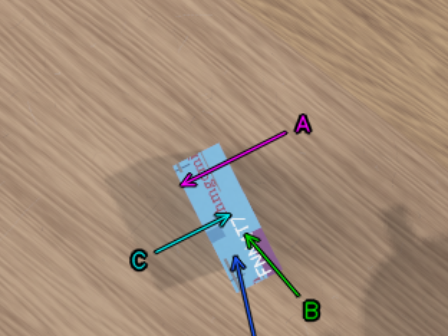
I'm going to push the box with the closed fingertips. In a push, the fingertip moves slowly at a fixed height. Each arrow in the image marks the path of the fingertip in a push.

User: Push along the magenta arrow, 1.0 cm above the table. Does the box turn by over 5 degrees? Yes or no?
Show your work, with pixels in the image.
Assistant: The push goes from [285, 132] to [182, 184].
In the image, it goes mostly left.
The center of mass is at [224, 211].
The push's line passes above the center of mass.
Pushing left, above the center of mass, turns it counterclockwise.
Answer: Yes
